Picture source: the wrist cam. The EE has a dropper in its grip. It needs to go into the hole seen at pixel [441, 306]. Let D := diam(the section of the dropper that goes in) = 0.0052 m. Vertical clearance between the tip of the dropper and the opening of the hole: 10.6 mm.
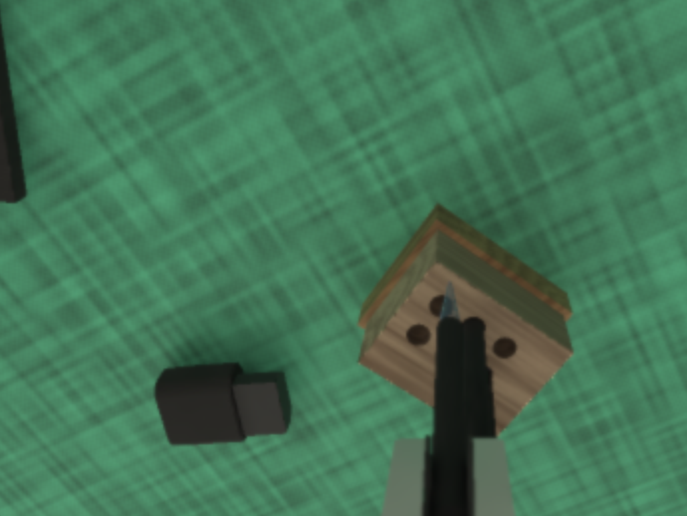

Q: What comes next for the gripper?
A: Shift the dropper 2.0 mm left and 11.5 mm to the far side. Then push it straight in.

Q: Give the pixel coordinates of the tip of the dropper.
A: (450, 283)

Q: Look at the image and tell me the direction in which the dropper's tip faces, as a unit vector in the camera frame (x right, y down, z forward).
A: [-0.01, -0.48, 0.88]

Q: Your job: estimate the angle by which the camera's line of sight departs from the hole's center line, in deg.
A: 26°

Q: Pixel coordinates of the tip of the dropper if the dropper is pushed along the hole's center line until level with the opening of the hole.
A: (450, 267)

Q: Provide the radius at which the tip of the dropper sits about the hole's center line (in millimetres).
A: 11.7 mm
